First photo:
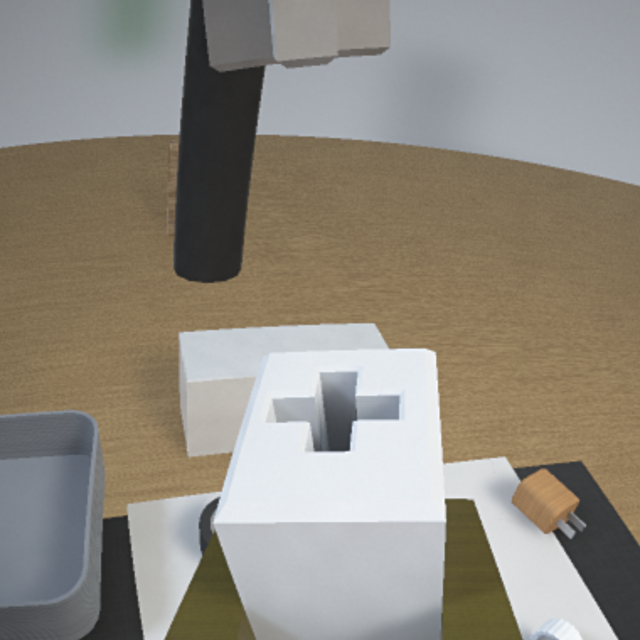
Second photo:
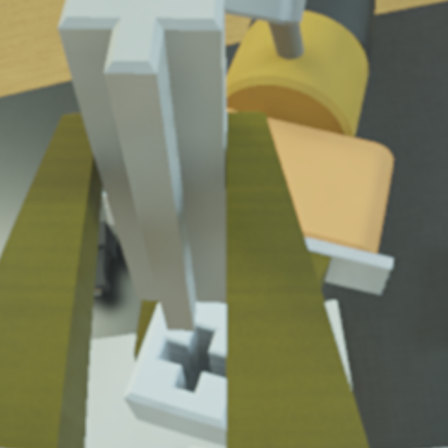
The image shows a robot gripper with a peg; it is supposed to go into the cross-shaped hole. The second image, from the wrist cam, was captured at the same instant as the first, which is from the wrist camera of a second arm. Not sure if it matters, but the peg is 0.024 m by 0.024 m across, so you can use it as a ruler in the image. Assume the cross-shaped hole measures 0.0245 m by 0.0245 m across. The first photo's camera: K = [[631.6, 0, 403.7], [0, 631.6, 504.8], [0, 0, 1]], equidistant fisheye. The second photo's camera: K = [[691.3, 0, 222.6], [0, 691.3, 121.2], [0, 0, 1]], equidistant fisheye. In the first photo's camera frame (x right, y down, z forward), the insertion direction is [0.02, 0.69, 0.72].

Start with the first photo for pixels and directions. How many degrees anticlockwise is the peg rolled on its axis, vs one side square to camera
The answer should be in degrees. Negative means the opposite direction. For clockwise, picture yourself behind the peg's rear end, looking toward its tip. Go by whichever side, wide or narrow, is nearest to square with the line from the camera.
4.9
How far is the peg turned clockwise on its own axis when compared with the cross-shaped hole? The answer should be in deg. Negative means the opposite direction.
-14.0
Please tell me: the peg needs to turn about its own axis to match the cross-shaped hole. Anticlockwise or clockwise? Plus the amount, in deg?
Clockwise, 14.0°
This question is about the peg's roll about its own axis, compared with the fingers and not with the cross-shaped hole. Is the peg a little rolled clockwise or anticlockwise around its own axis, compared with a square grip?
Clockwise
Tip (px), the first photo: [299, 59]
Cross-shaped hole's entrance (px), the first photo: [332, 404]
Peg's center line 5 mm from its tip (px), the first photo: [296, 26]
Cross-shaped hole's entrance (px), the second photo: [195, 358]
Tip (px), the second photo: [184, 291]
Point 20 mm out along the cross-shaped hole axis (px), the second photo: [192, 340]
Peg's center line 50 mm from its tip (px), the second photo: [169, 198]
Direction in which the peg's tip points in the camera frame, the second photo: [0.01, 0.60, 0.80]
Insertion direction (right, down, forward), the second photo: [0.01, 0.60, 0.80]
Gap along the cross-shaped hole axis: 61.1 mm
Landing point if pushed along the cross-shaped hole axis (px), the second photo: [195, 357]
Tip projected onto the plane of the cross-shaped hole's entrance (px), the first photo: [332, 405]
